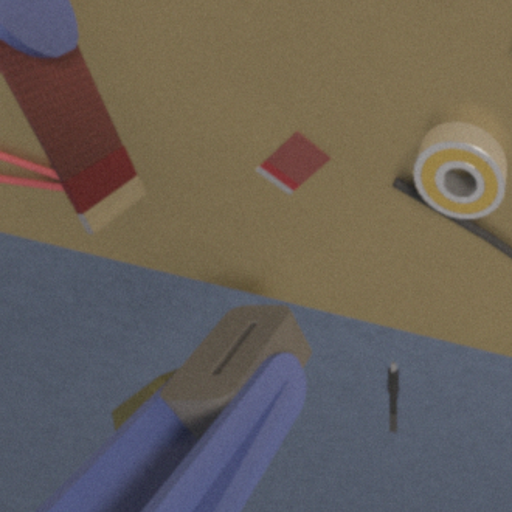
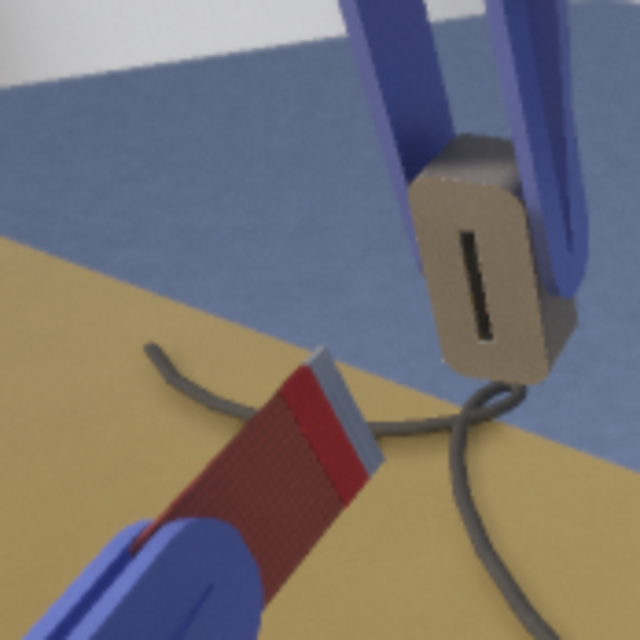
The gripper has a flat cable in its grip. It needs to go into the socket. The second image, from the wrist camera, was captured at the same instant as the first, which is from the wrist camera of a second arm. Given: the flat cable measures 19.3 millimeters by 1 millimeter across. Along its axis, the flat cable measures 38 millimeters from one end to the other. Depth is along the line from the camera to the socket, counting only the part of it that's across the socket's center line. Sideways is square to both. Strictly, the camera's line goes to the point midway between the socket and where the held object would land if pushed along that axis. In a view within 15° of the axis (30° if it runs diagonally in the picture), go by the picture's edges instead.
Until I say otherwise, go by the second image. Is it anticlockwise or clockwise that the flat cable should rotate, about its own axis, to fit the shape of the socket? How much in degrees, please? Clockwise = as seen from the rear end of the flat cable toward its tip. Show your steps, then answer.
Across its tip, its midline runs from [322, 345] to [382, 459]
Matched to the socket, that would run from [333, 346] to [371, 457]
So it's rolled about 9° anticlockwise
Answer: Clockwise, 9°
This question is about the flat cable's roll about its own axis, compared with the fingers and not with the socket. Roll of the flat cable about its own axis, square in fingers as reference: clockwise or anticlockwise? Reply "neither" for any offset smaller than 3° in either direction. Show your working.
Across its tip, its midline runs from [322, 345] to [382, 459]
Square in the fingers, that would run from [323, 345] to [381, 459]
So it's rolled about 1° anticlockwise
Answer: neither
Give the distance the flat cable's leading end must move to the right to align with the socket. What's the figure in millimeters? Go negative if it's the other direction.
3.9
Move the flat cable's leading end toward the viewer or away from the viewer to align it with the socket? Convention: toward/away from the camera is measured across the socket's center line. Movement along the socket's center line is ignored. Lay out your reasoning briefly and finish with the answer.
The second image: tip at [353, 404], socket at [476, 289]
The first image: tip at [119, 212], socket at [234, 346]
Let g be the gap along the axis, d the offset away from the second image's camera, and s the offset to the right in the second image
s ≈ -3.9 mm
In the second image it looks 21.9 mm out along the axis: 0.62 g + 0.78 d + 0.01 s = 21.9
In the first image it looks -4.0 mm across the axis (right is positive): 0.98 d - 0.19 s = -4.0
Solving: g = 41.5 mm, d = -4.8 mm
Answer: Away
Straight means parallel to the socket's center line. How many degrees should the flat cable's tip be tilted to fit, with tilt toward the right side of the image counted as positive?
-2°
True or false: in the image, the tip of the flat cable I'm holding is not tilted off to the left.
True
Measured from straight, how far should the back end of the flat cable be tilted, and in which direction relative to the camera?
7°, toward the camera
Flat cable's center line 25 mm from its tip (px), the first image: [50, 74]
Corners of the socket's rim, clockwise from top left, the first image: [250, 321], [257, 321], [218, 373], [209, 373]
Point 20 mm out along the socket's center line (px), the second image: [427, 356]
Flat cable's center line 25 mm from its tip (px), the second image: [242, 533]
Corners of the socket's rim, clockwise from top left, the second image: [459, 231], [472, 233], [493, 343], [480, 341]
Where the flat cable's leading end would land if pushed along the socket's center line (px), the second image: [468, 255]
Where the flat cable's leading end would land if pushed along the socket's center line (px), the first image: [223, 362]
